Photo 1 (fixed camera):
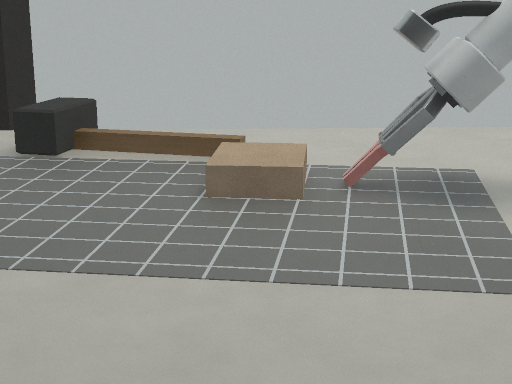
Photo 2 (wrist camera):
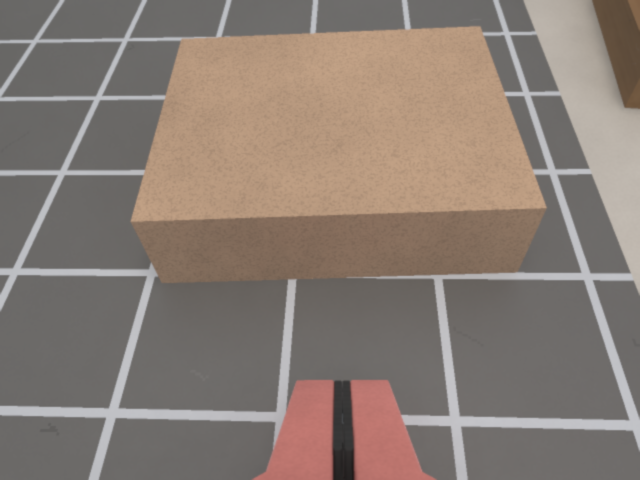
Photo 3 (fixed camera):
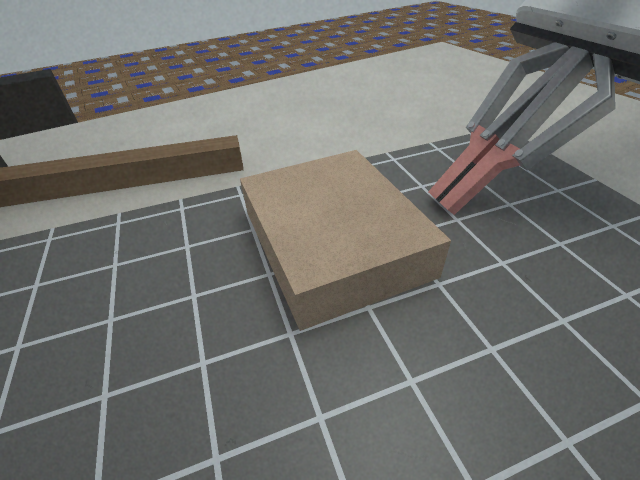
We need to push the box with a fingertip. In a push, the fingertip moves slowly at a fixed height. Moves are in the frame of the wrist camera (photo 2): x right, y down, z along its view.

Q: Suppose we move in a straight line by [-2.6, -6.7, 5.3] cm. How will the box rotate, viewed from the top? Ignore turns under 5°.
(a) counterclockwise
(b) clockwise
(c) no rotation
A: b

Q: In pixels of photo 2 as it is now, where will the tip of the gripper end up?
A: [264, 167]
